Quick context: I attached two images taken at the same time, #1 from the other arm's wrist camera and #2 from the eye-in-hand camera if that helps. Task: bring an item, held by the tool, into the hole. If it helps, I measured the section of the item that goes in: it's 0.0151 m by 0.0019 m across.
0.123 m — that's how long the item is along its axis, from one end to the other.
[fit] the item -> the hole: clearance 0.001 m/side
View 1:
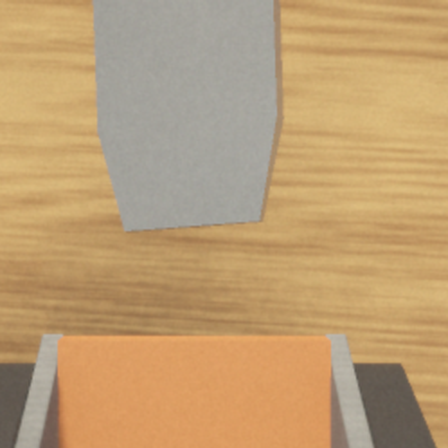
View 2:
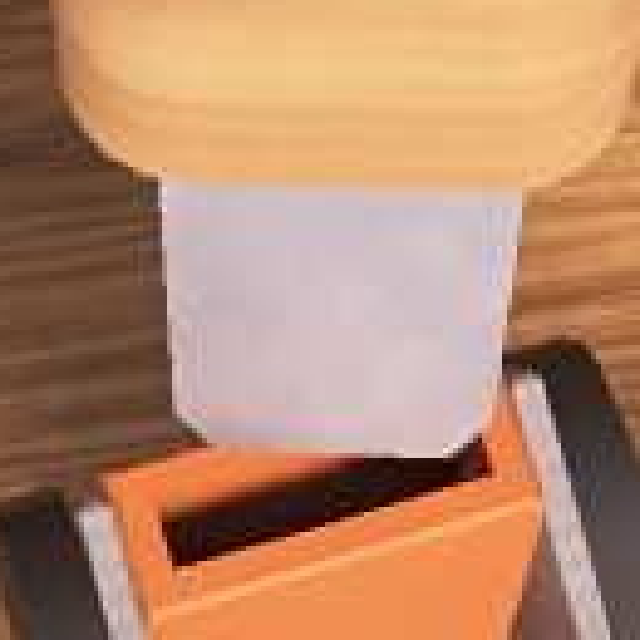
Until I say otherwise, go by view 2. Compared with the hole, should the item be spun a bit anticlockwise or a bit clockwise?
anticlockwise
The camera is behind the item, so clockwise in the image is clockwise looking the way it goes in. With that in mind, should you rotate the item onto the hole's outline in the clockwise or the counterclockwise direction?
Rotate it in the counterclockwise direction.
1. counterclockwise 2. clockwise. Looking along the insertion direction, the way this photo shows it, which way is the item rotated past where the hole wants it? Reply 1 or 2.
2
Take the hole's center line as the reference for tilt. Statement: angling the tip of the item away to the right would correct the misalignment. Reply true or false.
false
